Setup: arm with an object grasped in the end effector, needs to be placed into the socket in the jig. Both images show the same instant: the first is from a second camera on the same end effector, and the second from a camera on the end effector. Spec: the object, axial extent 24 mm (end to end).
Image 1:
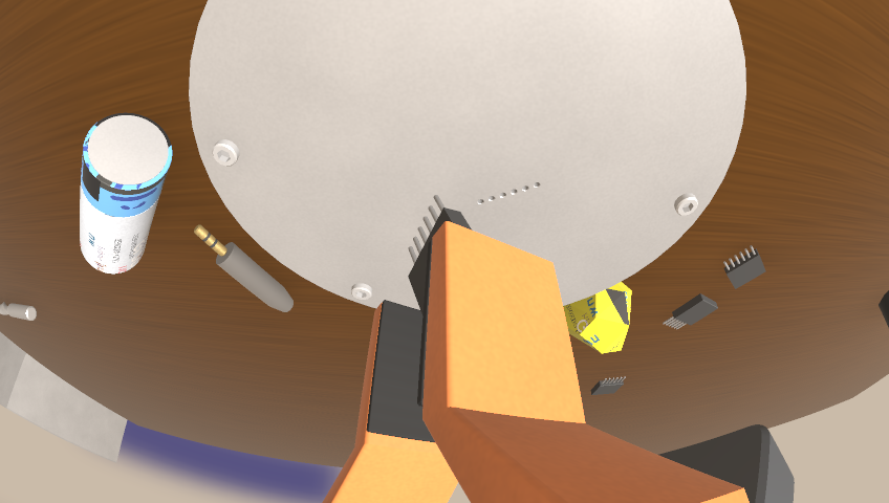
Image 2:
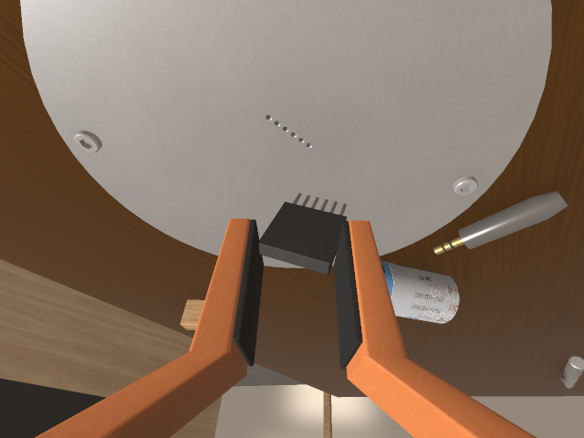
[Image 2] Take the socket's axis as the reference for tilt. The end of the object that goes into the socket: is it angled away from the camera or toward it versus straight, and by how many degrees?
Away from the camera, 13.1°

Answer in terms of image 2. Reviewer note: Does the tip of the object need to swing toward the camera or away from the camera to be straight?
The tip needs to swing 13.1° toward the camera.

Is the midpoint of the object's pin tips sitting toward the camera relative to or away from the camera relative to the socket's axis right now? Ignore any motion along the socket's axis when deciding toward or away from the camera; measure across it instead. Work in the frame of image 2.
Away

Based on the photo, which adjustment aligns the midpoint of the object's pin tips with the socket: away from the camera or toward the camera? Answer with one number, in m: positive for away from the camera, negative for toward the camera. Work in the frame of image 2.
-0.0153

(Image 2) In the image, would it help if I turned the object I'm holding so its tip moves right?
No

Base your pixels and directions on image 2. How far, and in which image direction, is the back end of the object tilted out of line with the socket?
16.5° to the left

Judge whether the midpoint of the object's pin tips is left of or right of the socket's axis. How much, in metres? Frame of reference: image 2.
0.0091 m right

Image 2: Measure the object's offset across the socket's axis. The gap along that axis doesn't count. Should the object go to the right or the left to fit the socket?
It should go to the left.

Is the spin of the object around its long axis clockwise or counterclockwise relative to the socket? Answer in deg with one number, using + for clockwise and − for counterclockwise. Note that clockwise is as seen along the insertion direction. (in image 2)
-37.8

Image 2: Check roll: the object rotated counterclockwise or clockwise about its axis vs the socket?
Counterclockwise
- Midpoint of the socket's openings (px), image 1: [508, 193]
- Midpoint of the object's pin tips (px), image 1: [422, 223]
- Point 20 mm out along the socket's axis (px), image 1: [518, 267]
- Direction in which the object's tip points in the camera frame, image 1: [-0.32, -0.63, 0.71]
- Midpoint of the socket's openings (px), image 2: [289, 132]
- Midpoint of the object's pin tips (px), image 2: [321, 199]
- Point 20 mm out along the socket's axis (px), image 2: [283, 189]
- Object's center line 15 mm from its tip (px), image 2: [305, 233]
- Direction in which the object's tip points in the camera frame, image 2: [0.34, -0.58, 0.74]
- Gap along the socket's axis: 0.0084 m
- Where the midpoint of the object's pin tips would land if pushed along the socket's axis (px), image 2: [321, 178]
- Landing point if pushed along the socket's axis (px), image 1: [424, 195]

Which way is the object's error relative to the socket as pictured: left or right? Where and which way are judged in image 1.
Left

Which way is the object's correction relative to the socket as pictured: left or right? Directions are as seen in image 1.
Right

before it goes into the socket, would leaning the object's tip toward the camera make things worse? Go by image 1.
no

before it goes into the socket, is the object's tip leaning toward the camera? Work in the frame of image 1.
no
